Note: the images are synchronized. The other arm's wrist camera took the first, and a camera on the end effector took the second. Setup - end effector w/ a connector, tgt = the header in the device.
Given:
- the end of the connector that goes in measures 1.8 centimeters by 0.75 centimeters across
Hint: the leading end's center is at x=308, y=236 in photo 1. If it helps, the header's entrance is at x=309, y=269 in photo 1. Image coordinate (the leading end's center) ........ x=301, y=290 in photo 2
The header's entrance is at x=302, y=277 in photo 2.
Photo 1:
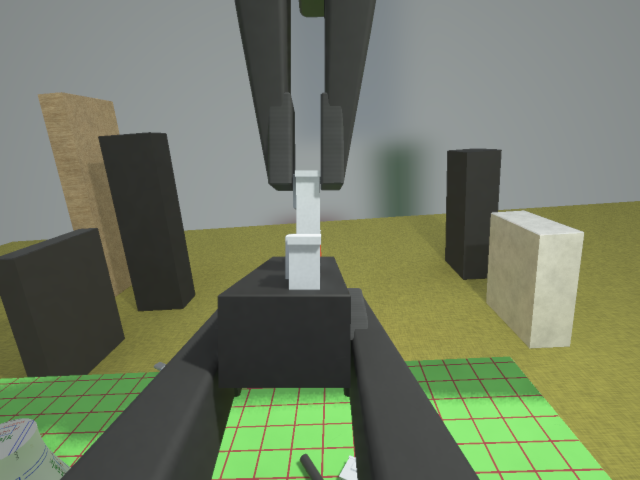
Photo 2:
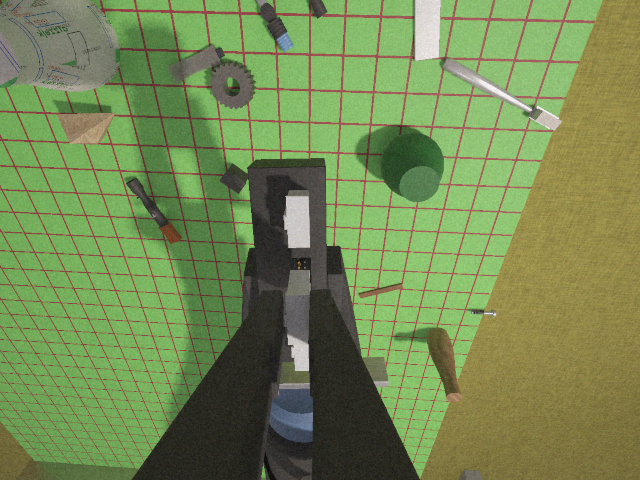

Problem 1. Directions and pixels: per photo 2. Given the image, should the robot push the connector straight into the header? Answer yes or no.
Yes. It's lined up and straight, so push it straight in.
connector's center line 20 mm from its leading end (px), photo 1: x=308, y=178
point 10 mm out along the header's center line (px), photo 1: x=309, y=240
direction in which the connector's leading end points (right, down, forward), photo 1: [0.00, 1.00, 0.04]
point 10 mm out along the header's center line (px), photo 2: x=301, y=288
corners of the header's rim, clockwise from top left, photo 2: x=292, y=257, x=310, y=257, x=311, y=295, x=294, y=296
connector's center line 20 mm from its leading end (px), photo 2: x=298, y=318
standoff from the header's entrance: 11.2 mm
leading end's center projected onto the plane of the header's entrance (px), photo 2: x=301, y=277
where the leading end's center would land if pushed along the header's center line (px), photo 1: x=309, y=269
